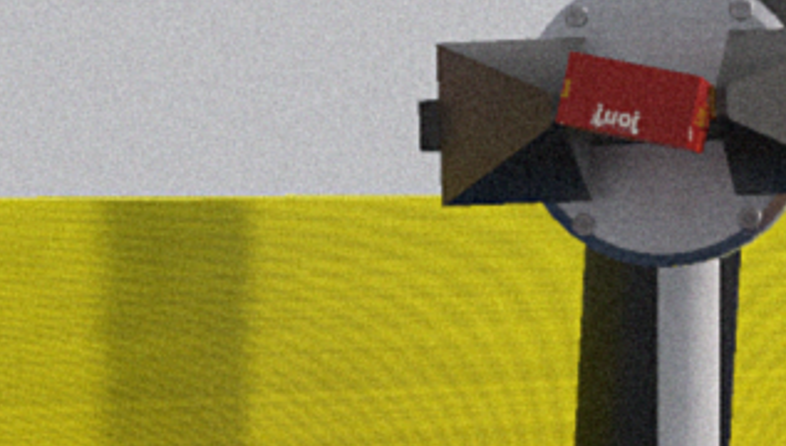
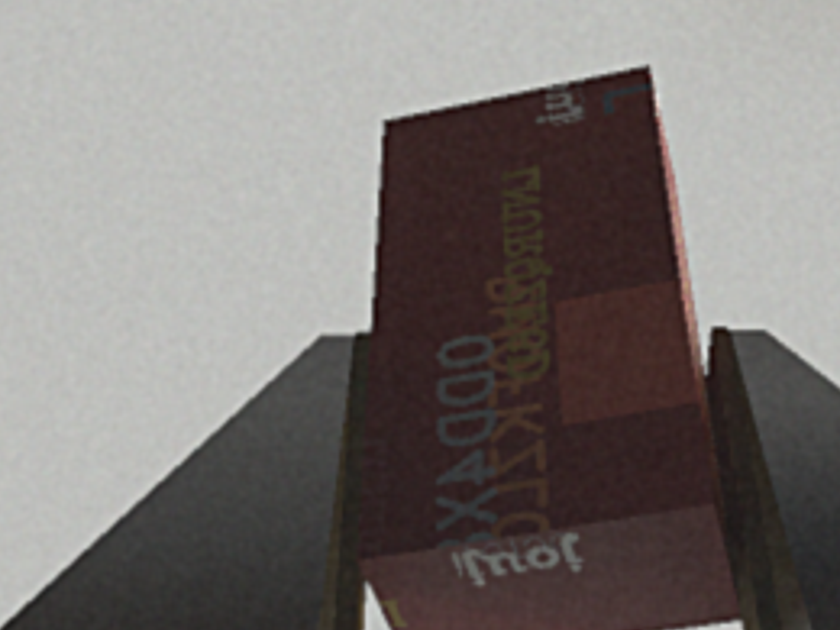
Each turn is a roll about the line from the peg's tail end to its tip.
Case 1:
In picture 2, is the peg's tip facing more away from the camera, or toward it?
Away
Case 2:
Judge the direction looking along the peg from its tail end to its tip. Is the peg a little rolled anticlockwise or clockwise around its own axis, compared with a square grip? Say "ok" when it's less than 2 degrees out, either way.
Anticlockwise
